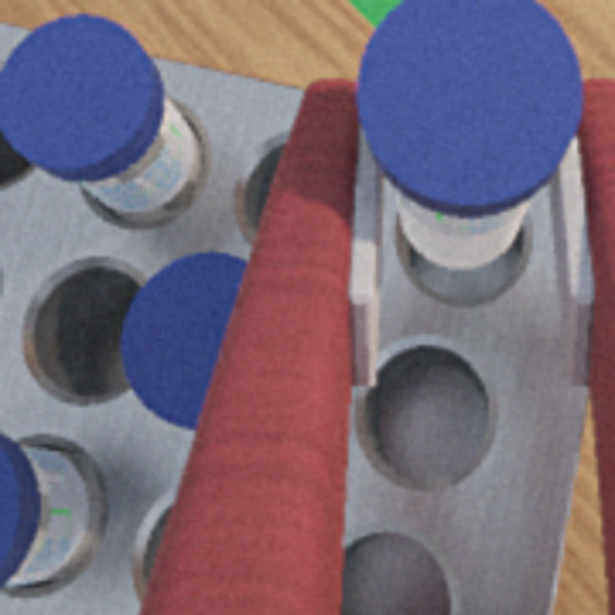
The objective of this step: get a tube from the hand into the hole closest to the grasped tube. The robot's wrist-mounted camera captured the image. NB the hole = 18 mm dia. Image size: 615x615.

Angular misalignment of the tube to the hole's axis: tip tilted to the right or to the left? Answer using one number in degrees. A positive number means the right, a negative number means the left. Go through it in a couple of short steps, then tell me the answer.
Tip at [460, 205]
50 mm back along its center line: [465, 141]
If it were straight, that would be at [451, 118]
The difference has a component of 14.0 px to the right
At about 9.56 px/mm, that's 14.0 / 9.56 = 1.5 mm
Its back end leans asin(1.5 / 50) = 2° that way, so its tip points to the left
So: -2
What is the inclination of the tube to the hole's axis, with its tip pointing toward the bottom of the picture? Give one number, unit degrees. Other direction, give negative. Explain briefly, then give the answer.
Tip at [460, 205]
50 mm back along its center line: [465, 141]
If it were straight, that would be at [451, 118]
The difference has a component of 23.7 px toward the bottom of the picture
At about 9.55 px/mm, that's 23.7 / 9.55 = 2.5 mm
Its back end leans asin(2.5 / 50) = 3° that way, so its tip points toward the top of the picture
So: -3
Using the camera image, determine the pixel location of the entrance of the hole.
[463, 234]
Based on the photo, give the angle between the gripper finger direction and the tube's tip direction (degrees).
50
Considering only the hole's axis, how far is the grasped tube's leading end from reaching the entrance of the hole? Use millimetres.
Can't tell exactly when looking along the axis: roughly 15 to 39 mm. A look from the side would settle it.
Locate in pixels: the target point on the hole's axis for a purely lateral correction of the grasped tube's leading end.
[460, 205]
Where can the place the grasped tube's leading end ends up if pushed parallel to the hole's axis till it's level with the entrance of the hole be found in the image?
[463, 234]
